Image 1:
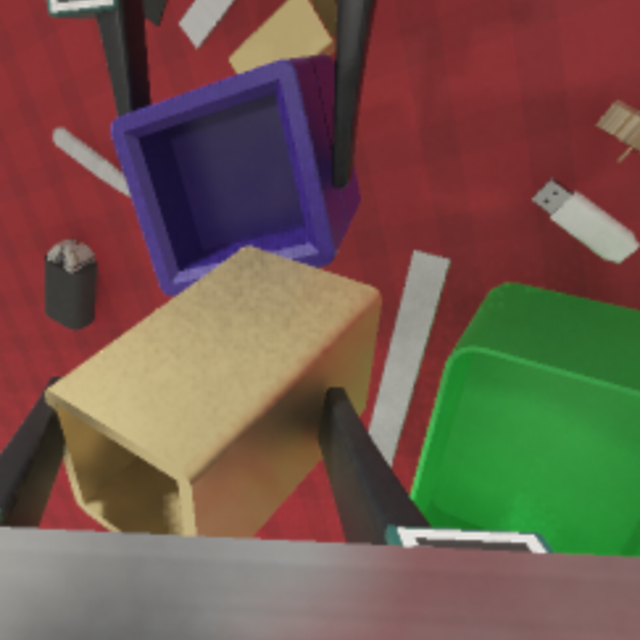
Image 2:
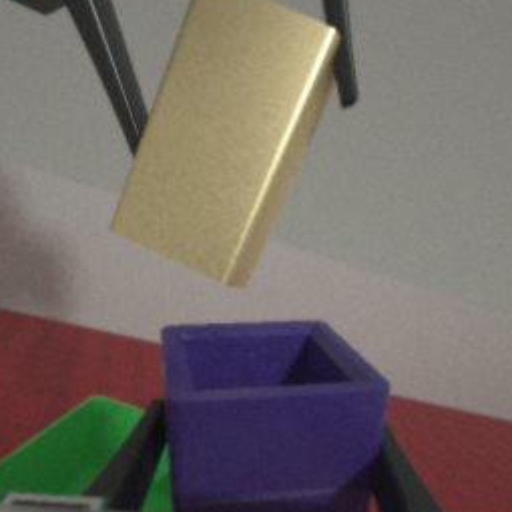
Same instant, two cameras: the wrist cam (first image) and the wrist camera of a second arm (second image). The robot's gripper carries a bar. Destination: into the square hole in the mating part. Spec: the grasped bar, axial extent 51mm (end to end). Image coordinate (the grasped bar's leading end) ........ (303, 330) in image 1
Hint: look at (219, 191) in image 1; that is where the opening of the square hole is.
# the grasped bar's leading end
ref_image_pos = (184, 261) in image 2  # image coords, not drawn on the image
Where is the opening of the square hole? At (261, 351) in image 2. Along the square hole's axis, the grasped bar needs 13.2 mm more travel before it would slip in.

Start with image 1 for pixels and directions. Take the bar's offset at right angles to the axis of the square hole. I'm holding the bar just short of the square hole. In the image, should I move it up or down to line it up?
up
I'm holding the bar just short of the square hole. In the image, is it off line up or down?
down
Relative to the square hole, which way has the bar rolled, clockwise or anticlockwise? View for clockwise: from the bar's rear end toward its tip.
clockwise
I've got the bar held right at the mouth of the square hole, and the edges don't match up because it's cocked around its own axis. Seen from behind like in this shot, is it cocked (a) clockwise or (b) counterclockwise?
a
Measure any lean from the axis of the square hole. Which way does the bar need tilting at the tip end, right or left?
Left
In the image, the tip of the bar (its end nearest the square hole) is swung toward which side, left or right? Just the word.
right
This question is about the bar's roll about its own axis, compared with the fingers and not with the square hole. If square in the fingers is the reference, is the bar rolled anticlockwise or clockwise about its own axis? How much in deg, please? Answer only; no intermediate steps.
6° anticlockwise
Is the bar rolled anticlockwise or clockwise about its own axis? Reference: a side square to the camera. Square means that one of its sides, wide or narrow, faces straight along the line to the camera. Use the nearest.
anticlockwise
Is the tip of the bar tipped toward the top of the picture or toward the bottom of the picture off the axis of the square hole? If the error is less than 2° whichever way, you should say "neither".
up
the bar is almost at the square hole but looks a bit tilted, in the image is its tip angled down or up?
its tip is angled up.
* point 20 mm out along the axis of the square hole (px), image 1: (189, 213)
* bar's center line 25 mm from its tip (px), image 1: (227, 400)
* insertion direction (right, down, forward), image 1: [0.35, -0.43, 0.83]
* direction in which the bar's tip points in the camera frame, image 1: [0.66, -0.53, 0.53]
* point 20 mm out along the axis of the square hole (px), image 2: (265, 253)
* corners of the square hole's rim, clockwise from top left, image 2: (183, 330), (310, 326), (358, 377), (194, 386)
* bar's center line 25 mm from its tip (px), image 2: (225, 160)
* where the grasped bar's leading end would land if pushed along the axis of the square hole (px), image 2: (185, 314)
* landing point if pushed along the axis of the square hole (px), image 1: (314, 306)
